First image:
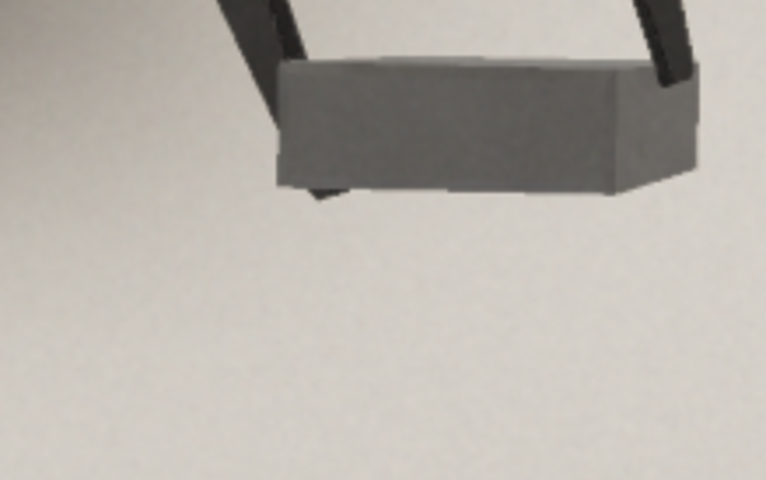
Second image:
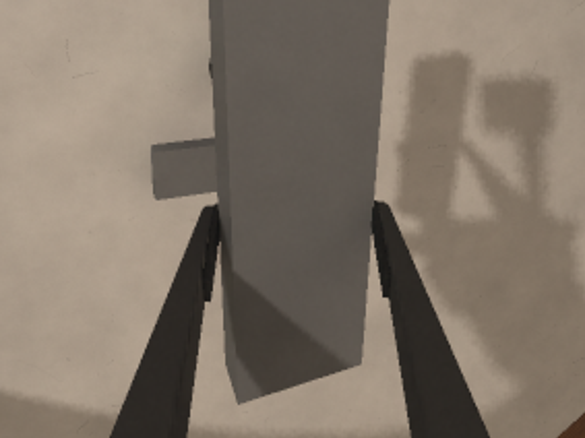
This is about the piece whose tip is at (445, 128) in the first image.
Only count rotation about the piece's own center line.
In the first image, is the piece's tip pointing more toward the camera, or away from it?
toward
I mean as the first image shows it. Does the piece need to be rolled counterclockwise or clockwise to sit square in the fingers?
counterclockwise
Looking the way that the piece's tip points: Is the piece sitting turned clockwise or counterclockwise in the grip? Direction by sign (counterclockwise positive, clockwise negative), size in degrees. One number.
19
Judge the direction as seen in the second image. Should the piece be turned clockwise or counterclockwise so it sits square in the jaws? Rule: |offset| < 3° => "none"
clockwise
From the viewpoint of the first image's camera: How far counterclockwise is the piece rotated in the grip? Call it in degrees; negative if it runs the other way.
-19
